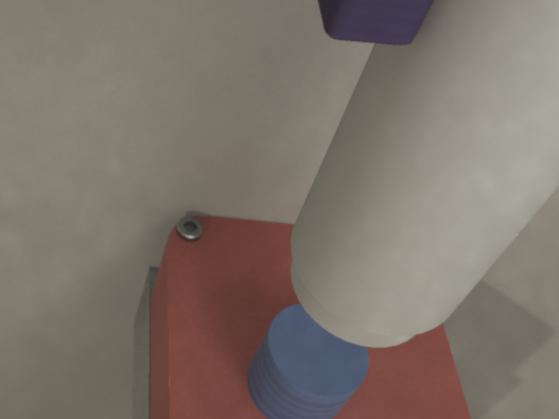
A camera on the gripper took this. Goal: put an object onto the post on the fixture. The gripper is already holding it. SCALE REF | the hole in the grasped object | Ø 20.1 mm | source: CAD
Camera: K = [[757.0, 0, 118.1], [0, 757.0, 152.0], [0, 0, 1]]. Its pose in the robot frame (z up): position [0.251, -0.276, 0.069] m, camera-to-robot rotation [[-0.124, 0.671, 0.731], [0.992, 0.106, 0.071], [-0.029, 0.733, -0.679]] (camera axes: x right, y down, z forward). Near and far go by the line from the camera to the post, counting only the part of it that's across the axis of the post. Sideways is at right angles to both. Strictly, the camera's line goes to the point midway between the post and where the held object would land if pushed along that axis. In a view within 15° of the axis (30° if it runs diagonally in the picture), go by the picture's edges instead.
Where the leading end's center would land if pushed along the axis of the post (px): (319,344)
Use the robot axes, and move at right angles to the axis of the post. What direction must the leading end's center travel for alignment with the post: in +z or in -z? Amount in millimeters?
+z, 1 mm
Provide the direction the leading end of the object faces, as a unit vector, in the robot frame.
[1.00, 0.04, -0.03]
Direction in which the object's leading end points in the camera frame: [-0.08, 0.65, 0.75]
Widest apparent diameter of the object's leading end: 148 px
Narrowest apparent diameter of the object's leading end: 109 px
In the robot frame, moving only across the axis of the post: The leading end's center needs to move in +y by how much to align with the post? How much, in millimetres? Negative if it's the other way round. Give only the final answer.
0
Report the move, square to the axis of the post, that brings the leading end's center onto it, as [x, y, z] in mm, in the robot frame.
[0.0, -0.4, 0.8]
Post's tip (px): (318,347)
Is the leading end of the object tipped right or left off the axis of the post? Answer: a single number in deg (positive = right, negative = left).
1
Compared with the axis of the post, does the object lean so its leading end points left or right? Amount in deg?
Right, 1 degree
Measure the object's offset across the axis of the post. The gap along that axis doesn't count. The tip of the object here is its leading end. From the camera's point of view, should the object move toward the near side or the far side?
Toward the near side.
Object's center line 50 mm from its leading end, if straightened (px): (502,65)
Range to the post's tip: 15.6 cm
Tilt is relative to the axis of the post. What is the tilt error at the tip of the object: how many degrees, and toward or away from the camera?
3° away from the camera
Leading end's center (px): (359,284)
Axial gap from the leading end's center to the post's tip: 21 mm
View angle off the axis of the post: 35 degrees
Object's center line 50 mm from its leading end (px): (490,72)
